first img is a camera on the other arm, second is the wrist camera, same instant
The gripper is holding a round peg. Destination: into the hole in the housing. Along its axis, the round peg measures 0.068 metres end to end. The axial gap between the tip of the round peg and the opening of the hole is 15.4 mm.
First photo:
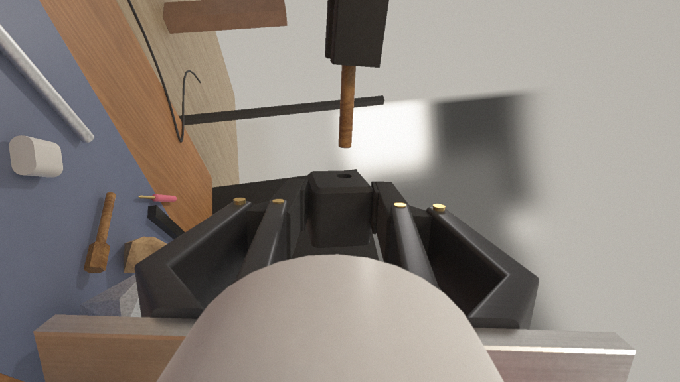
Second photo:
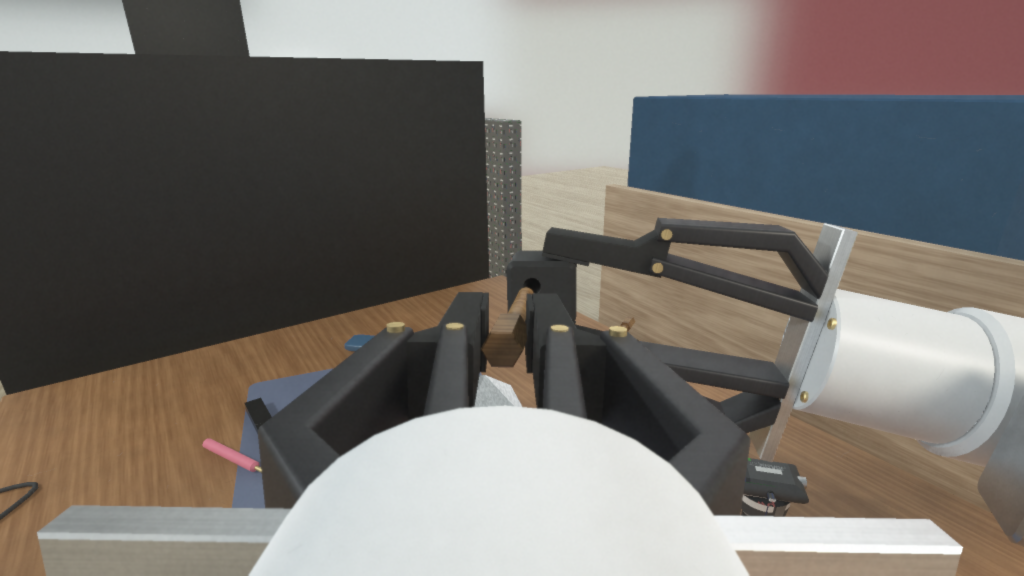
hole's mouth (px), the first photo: (344, 175)
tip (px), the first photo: (344, 146)
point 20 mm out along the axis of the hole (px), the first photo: (346, 138)
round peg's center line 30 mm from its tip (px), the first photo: (347, 87)
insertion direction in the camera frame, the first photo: [-0.05, 0.94, 0.33]
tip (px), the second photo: (526, 295)
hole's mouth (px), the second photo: (532, 286)
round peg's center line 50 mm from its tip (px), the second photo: (509, 331)
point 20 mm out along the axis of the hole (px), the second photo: (528, 297)
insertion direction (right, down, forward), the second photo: [0.12, -0.24, 0.96]
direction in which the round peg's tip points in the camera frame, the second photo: [0.14, -0.24, 0.96]
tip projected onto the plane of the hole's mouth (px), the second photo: (529, 286)
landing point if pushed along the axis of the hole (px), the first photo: (343, 175)
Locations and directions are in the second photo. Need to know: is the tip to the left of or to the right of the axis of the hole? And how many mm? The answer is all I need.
left, 1 mm
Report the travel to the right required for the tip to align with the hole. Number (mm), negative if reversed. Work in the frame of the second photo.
+1
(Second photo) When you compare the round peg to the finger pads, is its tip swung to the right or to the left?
right
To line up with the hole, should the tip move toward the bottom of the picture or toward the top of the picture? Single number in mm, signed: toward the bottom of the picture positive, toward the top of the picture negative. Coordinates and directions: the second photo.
0
